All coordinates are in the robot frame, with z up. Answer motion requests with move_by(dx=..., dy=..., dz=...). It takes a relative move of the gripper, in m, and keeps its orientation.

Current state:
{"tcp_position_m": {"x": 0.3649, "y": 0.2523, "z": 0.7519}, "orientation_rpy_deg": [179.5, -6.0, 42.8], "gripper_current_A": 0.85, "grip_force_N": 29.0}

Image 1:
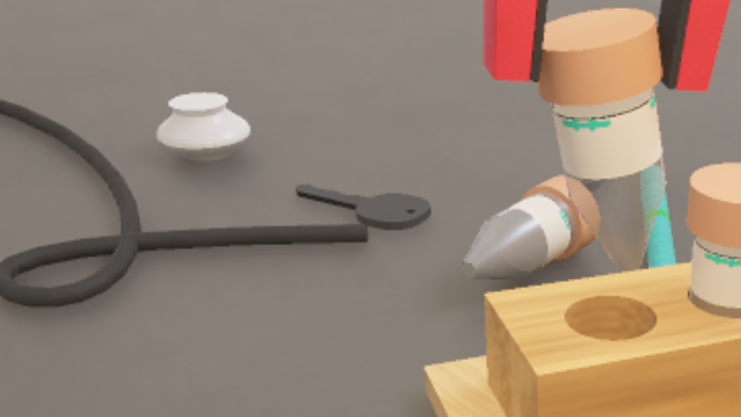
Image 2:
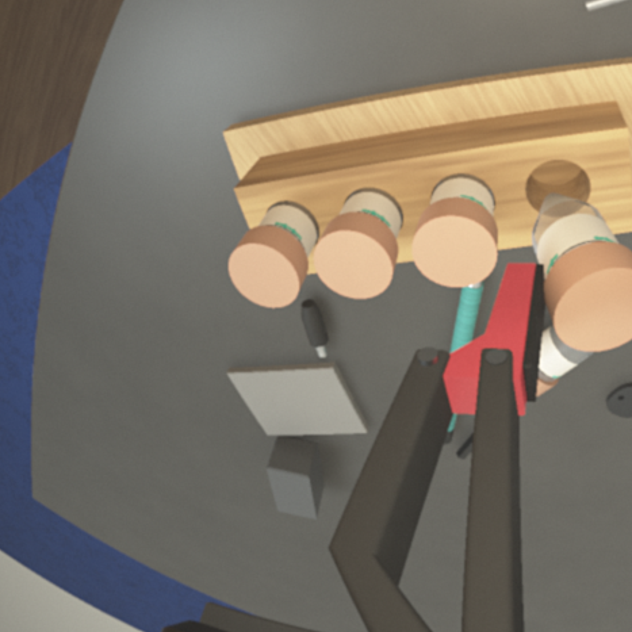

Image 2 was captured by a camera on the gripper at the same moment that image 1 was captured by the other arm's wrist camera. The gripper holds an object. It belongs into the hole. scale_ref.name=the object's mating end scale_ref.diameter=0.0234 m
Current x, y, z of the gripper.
{"x": 0.3649, "y": 0.2523, "z": 0.7519}

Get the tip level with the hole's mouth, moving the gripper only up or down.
move_by(dx=0.0000, dy=0.0000, dz=-0.0171)
